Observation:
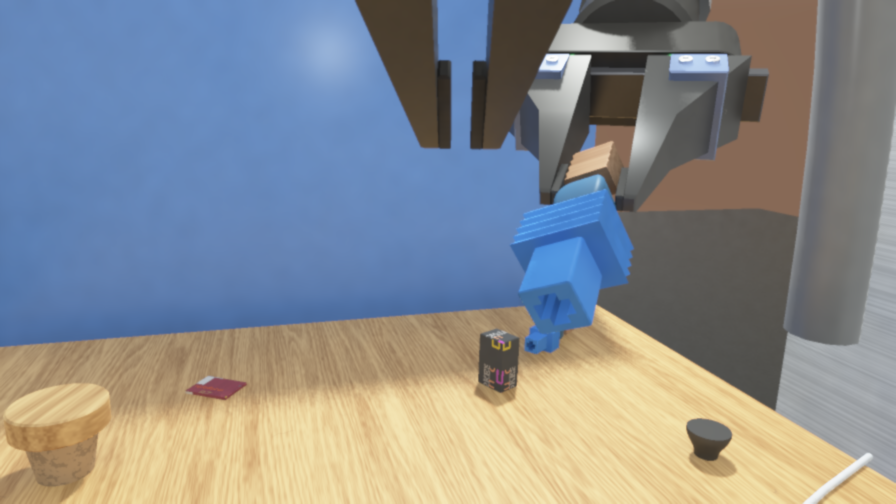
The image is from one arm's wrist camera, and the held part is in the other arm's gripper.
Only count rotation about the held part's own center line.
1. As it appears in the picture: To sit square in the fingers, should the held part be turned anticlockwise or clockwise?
clockwise

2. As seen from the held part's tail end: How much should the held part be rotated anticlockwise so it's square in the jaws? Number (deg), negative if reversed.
+23.7

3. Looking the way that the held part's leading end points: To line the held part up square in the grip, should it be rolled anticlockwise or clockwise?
anticlockwise

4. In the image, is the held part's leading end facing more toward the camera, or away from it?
toward

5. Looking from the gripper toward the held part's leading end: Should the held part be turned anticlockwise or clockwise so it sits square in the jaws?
anticlockwise
